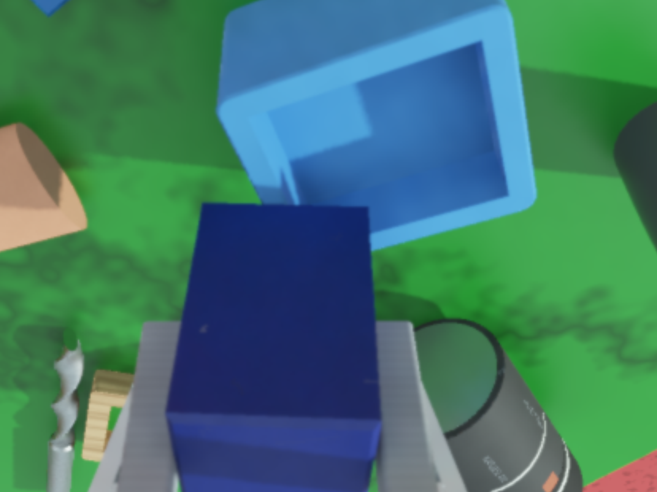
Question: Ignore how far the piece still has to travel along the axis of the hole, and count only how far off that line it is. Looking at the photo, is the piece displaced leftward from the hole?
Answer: Yes
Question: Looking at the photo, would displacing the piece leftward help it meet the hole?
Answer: No
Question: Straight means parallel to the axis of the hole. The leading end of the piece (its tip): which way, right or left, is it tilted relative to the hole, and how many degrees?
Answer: Right, 2°
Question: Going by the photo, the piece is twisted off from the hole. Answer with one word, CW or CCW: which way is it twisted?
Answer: CW
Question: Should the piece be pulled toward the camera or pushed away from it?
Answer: pulled
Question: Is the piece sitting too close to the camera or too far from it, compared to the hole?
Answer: Too far
